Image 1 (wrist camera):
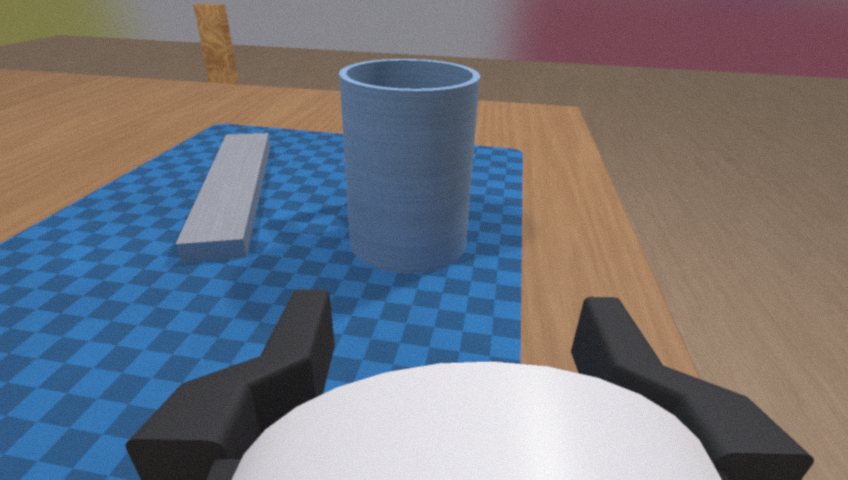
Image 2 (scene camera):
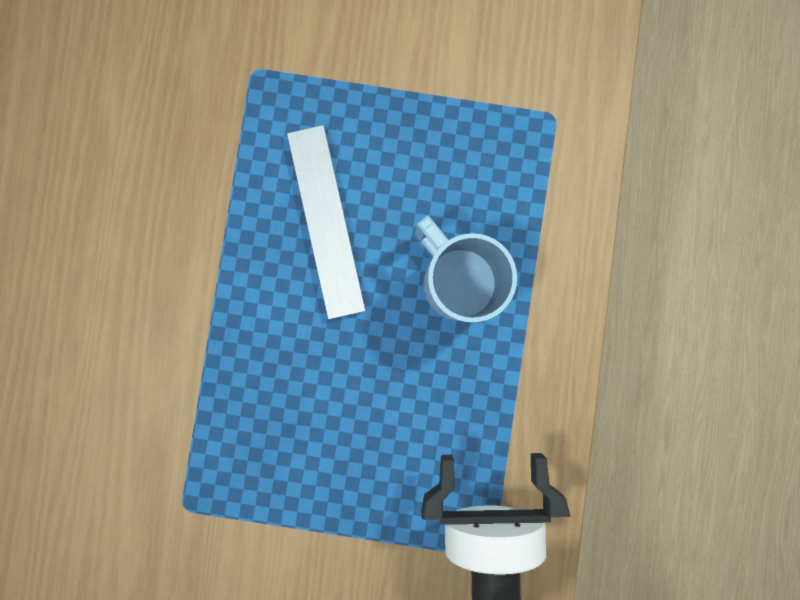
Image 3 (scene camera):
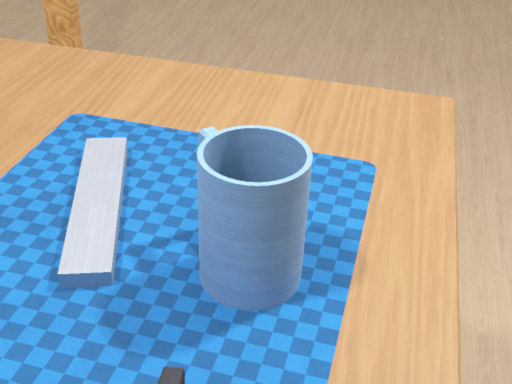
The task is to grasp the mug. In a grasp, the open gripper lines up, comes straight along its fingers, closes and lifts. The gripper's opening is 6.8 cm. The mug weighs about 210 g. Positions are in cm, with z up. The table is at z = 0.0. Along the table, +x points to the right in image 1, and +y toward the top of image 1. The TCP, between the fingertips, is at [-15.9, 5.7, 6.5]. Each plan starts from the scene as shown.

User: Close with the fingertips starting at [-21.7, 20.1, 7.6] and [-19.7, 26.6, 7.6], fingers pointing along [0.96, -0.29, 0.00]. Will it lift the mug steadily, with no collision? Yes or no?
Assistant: Yes

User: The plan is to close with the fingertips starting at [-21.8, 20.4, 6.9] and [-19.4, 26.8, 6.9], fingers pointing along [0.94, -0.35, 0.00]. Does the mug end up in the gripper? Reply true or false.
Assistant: true

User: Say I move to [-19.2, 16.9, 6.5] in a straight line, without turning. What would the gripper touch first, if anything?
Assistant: Nothing

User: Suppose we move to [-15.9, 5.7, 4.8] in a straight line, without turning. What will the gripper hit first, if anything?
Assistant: Nothing
